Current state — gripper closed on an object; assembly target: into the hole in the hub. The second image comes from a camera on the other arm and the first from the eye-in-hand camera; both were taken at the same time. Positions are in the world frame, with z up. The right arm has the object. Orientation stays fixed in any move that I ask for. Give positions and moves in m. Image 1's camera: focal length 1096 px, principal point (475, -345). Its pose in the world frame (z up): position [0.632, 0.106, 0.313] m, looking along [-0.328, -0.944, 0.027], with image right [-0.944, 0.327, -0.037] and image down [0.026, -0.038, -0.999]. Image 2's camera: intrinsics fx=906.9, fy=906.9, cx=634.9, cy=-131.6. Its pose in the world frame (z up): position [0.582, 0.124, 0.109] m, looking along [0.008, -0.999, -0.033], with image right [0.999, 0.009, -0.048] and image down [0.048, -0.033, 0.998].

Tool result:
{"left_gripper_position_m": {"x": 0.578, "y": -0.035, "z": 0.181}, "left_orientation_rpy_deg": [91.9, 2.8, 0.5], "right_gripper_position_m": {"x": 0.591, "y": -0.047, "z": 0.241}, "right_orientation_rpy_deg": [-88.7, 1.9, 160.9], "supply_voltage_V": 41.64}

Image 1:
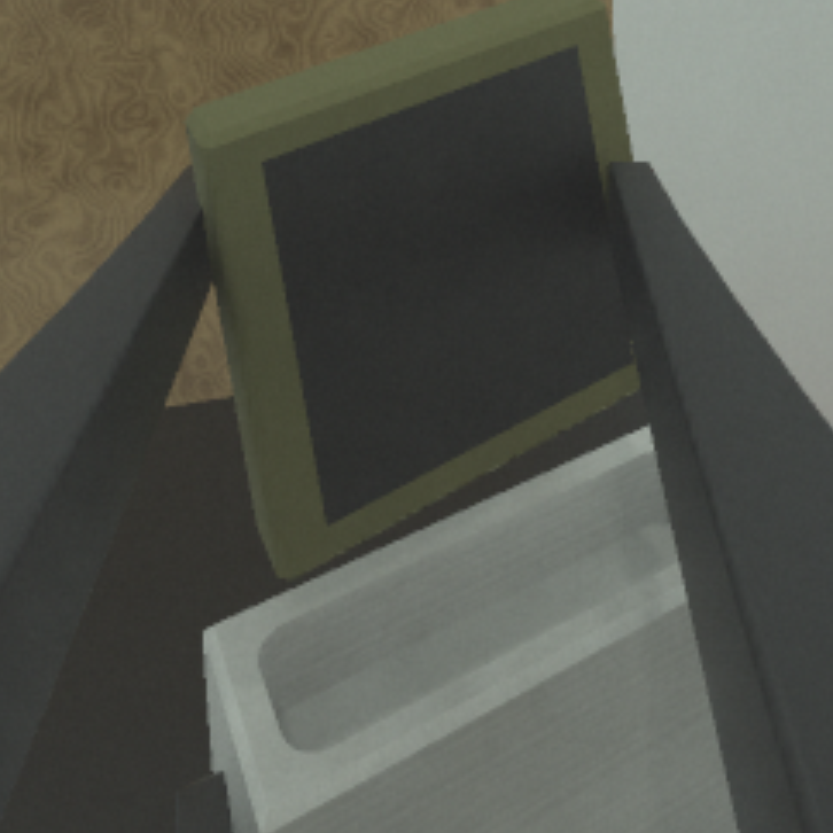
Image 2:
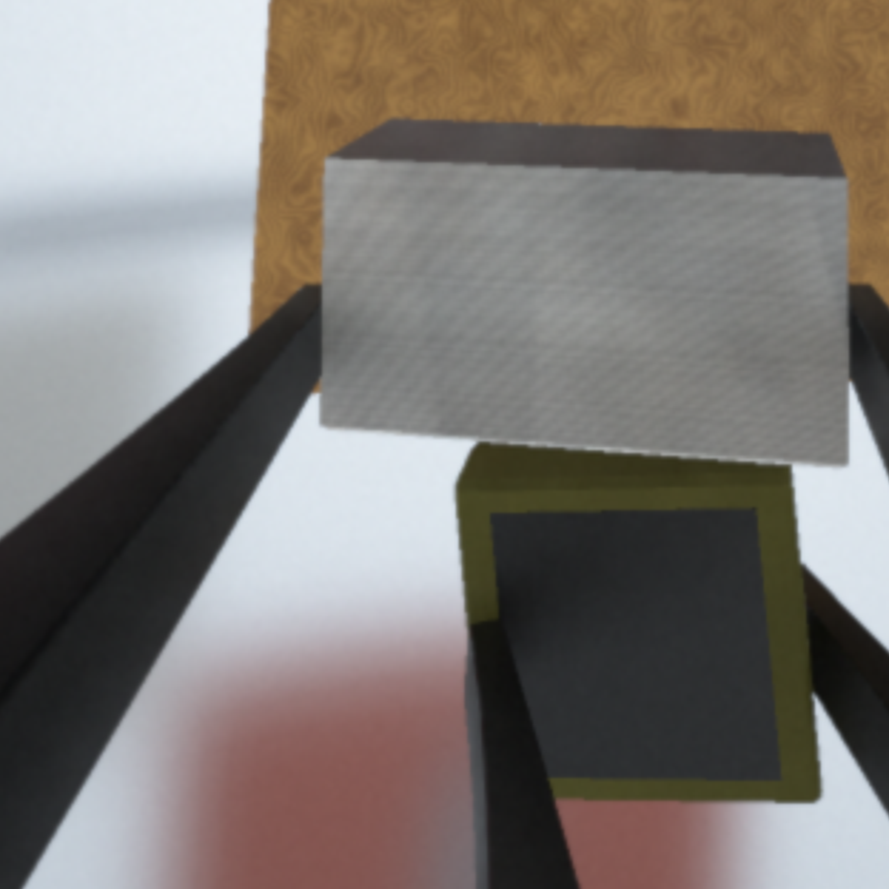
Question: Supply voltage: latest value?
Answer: 41.64 V
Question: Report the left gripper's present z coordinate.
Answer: 0.181
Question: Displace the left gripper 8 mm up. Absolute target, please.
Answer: {"x": 0.578, "y": -0.035, "z": 0.189}
